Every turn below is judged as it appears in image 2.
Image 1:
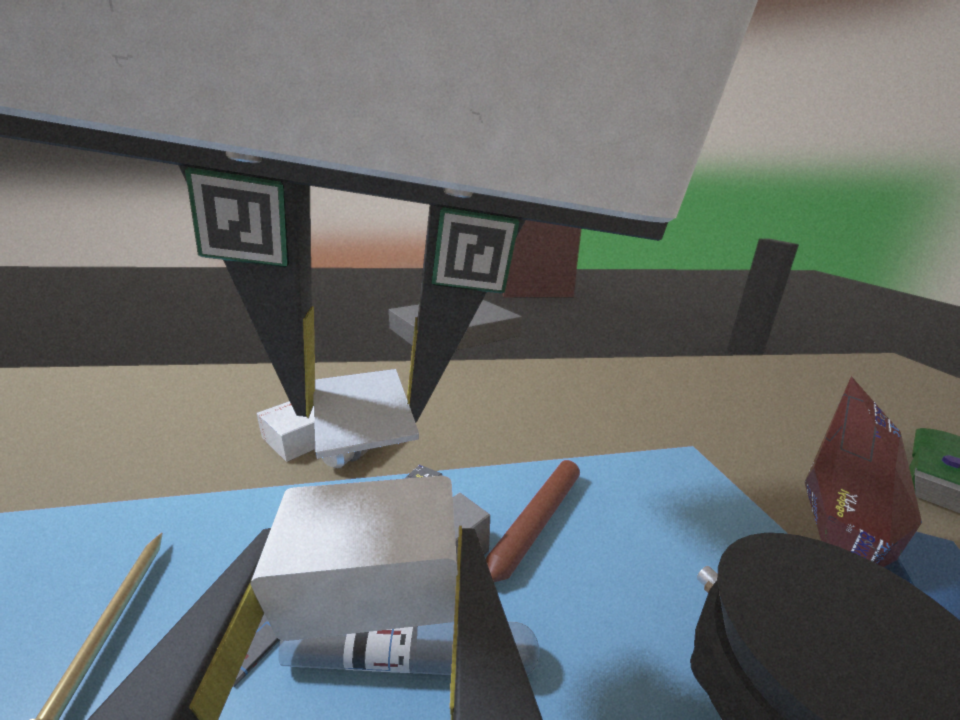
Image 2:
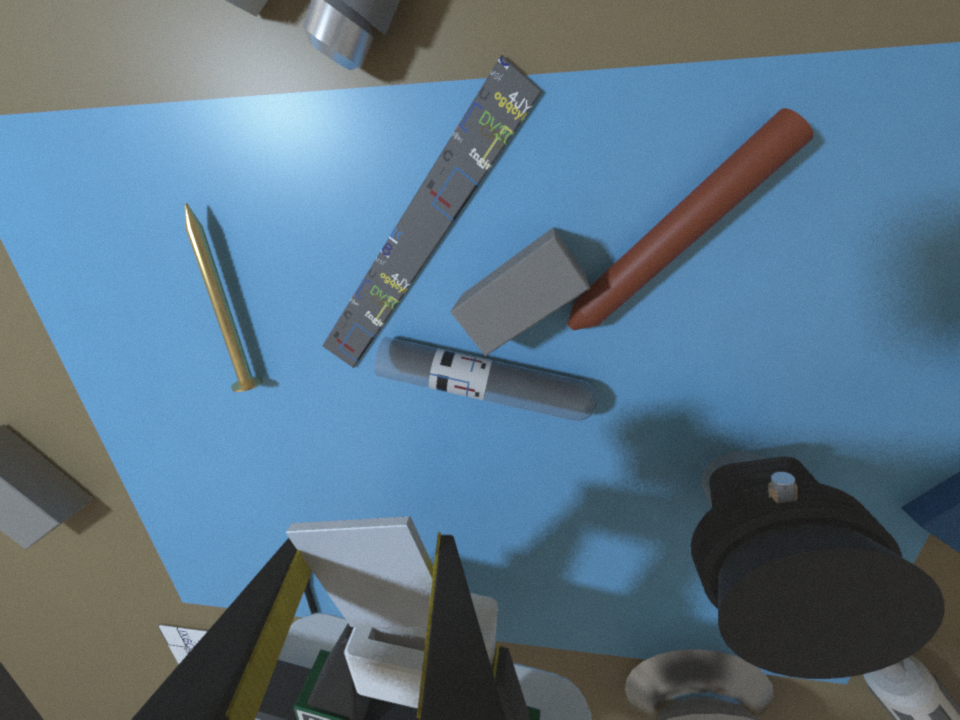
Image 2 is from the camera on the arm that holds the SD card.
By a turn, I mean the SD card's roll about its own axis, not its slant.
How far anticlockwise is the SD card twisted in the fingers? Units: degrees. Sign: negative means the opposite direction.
-6.6

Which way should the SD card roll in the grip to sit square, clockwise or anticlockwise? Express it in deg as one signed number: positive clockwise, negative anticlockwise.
-6.6
